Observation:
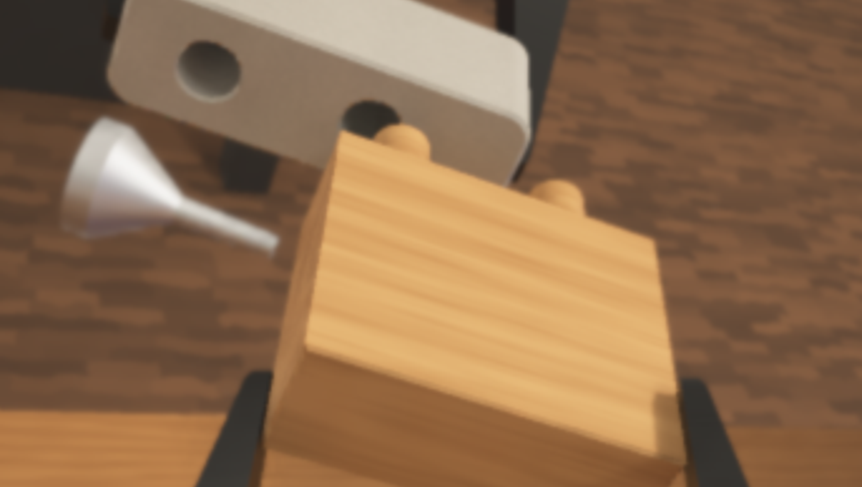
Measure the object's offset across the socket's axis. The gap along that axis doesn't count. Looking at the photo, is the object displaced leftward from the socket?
No

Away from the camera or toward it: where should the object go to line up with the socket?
Toward it

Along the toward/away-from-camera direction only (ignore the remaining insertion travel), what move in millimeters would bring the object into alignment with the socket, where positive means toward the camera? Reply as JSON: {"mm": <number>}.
{"mm": 6}

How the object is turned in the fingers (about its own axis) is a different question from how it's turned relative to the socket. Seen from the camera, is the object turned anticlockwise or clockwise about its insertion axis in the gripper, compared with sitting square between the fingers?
Clockwise

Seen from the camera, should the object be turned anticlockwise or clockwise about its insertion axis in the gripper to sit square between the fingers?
Anticlockwise
